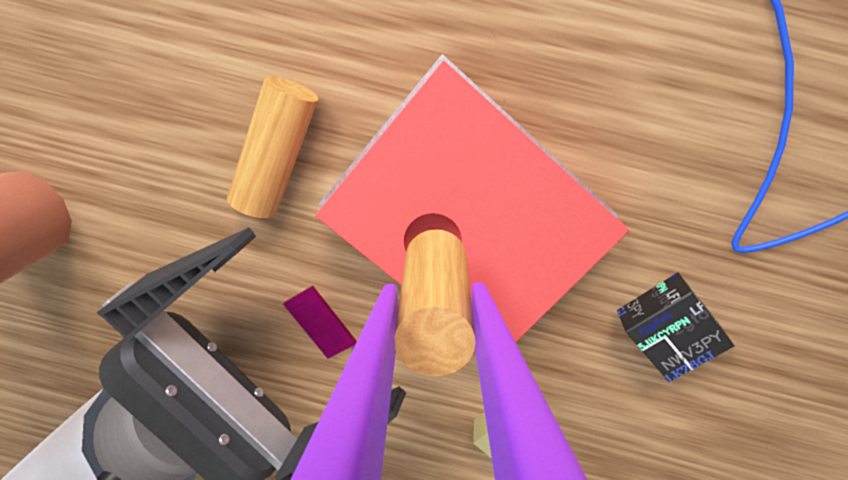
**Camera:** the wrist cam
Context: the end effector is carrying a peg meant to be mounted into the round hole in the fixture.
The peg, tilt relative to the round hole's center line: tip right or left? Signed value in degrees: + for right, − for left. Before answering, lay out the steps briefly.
Tip at (436, 257)
50 mm back along its center line: (435, 322)
If it were straight, that would be at (436, 309)
The difference has a component of 2.1 px left
At about 3.15 px/mm, that's 2.1 / 3.15 = 0.7 mm
Its back end leans asin(0.7 / 50) = 1° that way, so its tip points right
Final answer: 1
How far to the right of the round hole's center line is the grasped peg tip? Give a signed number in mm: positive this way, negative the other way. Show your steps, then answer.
Tip at (436, 257), round hole at (432, 241)
Gap along the axis ≈ 24.6 mm
Pushed straight in, it lands at (435, 239)
Its miss has a component of 3.0 px right
Scale that way ≈ 2.25 px/mm
Offset = 3.0 / 2.25 = 1.3 mm
Final answer: 1.3
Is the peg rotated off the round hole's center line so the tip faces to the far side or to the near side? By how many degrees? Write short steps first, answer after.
If it were straight, the peg would be seen about 19° from end-on
It's seen about 24° from end-on
Its back end leans 24 - 19 = 5° to the far side, so its tip points to the near side
Final answer: near side, 5°
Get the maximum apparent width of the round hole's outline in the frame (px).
58 px
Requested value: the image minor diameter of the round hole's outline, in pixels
55 px
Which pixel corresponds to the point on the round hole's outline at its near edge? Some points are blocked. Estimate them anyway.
(432, 213)
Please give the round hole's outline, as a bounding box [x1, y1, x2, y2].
[403, 213, 461, 268]
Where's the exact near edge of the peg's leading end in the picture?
(435, 229)
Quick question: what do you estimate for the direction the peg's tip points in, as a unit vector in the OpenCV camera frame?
[0.03, -0.38, 0.92]
